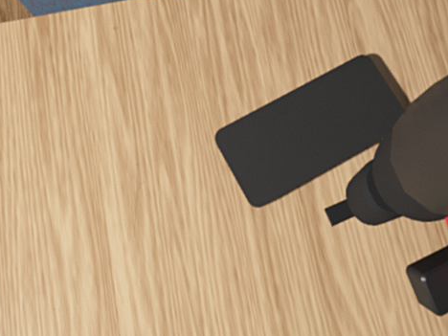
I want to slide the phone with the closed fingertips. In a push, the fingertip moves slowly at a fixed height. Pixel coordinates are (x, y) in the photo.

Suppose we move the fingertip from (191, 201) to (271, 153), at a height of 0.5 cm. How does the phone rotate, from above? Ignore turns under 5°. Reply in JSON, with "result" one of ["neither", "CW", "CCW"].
{"result": "neither"}
